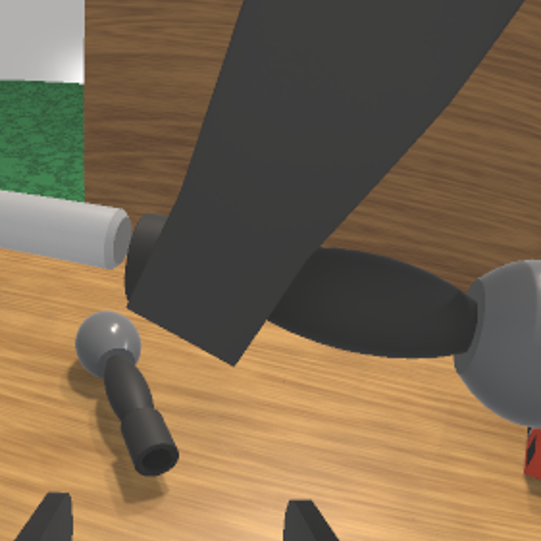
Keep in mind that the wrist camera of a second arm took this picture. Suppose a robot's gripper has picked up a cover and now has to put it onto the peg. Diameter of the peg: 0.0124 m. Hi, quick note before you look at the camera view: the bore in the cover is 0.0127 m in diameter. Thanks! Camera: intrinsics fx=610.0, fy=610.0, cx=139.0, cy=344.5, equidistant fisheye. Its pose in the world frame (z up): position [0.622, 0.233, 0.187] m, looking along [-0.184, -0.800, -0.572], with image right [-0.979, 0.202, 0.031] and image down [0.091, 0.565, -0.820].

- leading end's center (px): (139, 258)
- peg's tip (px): (122, 240)
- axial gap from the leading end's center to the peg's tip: 4.3 mm
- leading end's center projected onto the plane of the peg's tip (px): (119, 254)

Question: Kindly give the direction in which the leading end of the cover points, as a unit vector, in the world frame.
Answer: [0.87, -0.50, 0.00]

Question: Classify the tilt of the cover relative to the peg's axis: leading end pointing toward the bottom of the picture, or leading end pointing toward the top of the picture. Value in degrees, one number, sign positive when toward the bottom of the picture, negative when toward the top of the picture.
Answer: 1

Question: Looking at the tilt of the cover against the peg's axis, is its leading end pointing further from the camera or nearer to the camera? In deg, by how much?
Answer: nearer, 3°

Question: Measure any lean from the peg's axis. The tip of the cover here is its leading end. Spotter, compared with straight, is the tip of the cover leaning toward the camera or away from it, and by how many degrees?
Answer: Toward the camera, 3°

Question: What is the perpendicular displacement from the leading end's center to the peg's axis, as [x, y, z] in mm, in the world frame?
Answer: [-0.9, -1.5, 2.4]

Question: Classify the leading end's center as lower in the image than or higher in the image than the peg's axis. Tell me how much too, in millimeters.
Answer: lower, 2.9 mm

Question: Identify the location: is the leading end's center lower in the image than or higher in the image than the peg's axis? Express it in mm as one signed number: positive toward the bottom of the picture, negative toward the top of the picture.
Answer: 2.9

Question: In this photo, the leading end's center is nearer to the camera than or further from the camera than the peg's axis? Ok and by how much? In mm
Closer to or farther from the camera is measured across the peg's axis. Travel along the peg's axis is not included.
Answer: nearer, 0.5 mm
